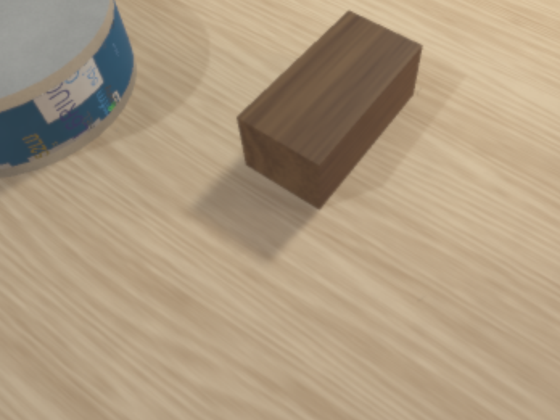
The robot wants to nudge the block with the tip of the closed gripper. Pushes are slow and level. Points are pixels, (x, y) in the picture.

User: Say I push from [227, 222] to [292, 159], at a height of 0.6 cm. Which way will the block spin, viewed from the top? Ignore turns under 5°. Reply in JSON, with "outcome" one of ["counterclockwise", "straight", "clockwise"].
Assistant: {"outcome": "straight"}
